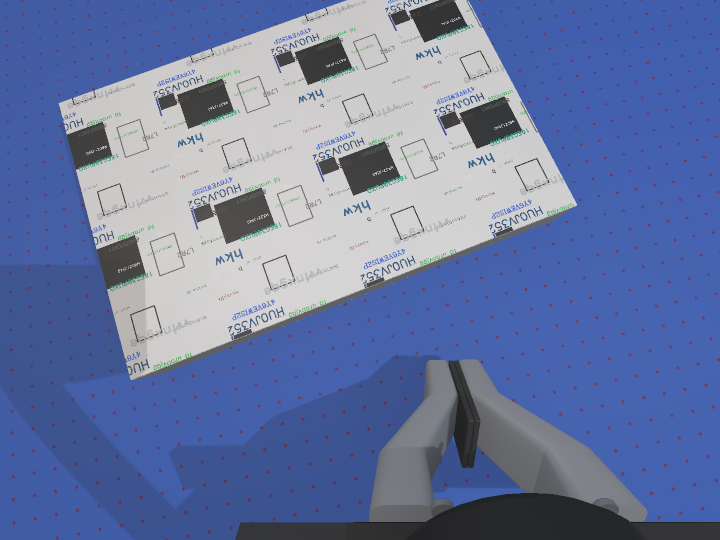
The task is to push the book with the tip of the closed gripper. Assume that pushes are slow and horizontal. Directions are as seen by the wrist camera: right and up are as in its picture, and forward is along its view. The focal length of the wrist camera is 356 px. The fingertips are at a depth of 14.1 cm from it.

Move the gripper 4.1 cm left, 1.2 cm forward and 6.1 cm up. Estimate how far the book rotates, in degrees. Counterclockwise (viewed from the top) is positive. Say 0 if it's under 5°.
0
